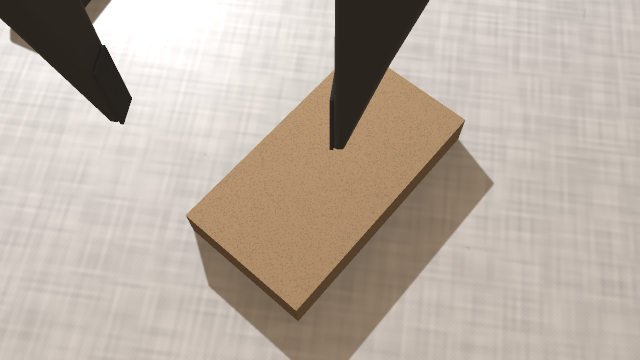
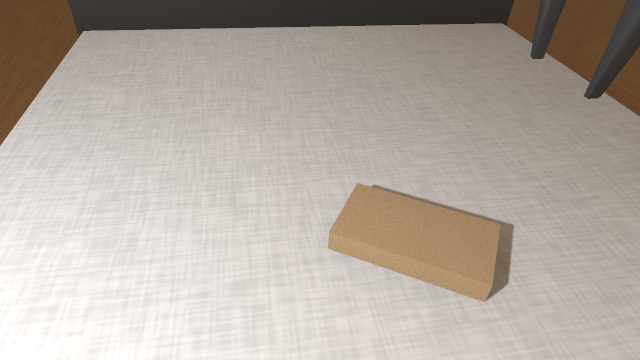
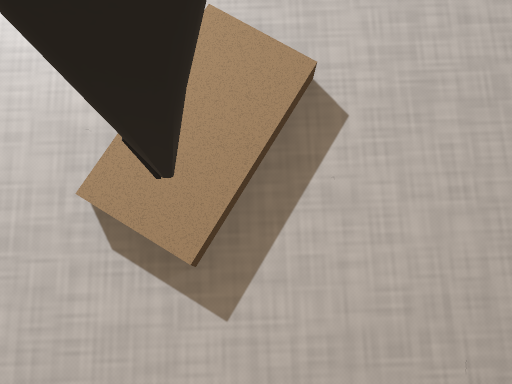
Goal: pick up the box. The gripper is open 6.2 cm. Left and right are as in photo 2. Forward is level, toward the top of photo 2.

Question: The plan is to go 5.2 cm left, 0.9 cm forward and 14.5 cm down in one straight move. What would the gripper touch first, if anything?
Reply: Nothing
